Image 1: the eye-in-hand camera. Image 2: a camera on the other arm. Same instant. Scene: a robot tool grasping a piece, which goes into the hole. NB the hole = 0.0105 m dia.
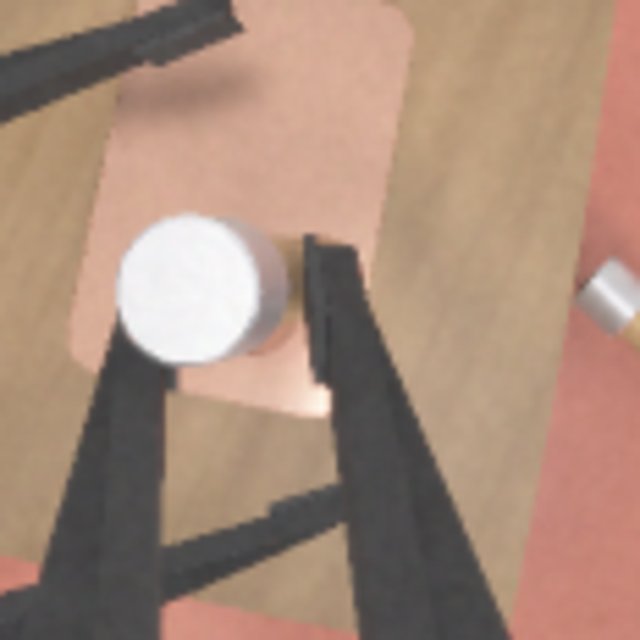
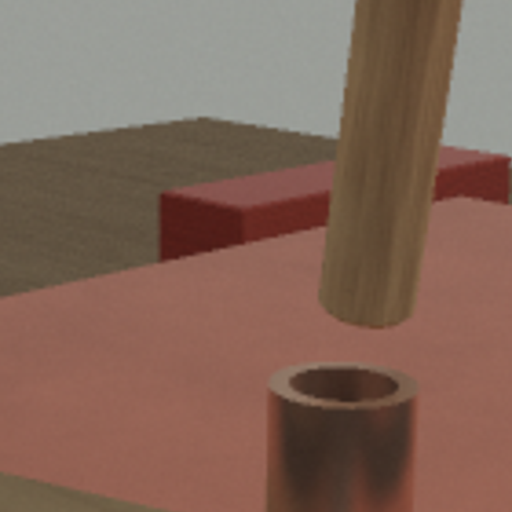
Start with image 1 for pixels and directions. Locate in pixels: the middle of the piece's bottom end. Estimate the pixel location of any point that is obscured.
[326, 275]
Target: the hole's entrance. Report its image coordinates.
[226, 287]
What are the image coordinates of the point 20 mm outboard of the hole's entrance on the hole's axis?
[206, 271]
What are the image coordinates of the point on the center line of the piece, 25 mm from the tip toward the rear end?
[285, 280]
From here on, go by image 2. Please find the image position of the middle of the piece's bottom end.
[365, 310]
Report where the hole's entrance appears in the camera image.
[343, 383]
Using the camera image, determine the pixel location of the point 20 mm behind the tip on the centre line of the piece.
[391, 127]
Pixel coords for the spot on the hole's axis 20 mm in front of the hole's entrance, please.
[350, 178]
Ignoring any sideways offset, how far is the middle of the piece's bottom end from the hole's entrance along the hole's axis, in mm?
3.6 mm
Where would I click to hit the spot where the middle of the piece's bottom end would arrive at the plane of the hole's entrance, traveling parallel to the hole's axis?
[364, 343]
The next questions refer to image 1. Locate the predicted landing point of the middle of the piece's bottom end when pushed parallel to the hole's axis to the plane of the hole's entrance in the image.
[328, 278]
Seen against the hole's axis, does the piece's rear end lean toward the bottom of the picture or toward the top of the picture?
Down
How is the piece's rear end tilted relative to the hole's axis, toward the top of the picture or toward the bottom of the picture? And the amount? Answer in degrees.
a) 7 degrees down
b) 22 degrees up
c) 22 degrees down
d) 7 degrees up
a
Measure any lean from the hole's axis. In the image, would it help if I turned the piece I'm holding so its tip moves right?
No
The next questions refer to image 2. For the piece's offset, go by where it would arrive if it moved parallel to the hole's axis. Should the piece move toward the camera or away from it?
toward
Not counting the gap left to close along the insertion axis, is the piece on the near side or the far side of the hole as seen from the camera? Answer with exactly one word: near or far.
far
